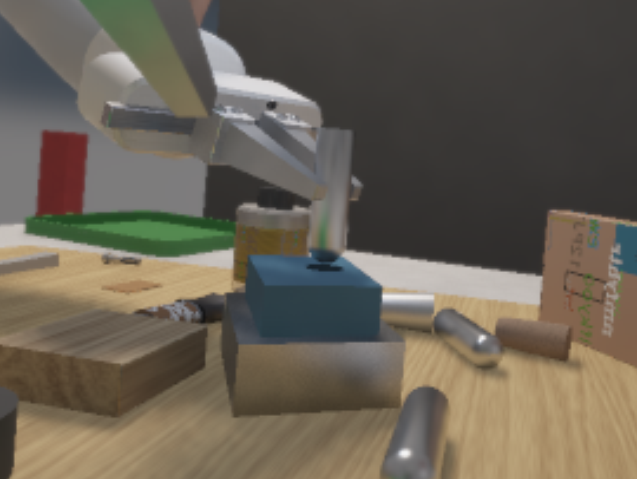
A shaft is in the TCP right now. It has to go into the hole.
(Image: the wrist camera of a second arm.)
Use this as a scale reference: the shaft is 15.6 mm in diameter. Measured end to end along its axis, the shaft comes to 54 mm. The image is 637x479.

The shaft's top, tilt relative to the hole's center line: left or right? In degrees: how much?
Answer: 0°
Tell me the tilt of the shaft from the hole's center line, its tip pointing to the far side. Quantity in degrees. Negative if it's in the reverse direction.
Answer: 0
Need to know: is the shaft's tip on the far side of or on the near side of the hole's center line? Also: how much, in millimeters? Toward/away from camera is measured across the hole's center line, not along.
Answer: Can't tell exactly from this view: probably between 4.0 mm to the near side and 18.0 mm to the far side. A closer look or another angle would help.
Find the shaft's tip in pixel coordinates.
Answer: (325, 262)
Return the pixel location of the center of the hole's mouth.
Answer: (324, 267)
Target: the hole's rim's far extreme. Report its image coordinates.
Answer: (325, 264)
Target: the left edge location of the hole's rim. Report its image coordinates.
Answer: (305, 266)
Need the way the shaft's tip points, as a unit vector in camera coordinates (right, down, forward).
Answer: [-0.09, 1.00, 0.02]
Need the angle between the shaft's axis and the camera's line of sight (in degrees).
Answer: 80°
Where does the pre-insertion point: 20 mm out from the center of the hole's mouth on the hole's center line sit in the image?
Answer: (328, 218)
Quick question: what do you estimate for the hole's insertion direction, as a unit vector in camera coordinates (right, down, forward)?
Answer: [-0.09, 1.00, 0.02]
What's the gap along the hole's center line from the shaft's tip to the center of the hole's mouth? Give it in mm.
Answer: 2.1 mm
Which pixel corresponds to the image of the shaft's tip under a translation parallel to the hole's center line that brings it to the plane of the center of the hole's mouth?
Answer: (325, 267)
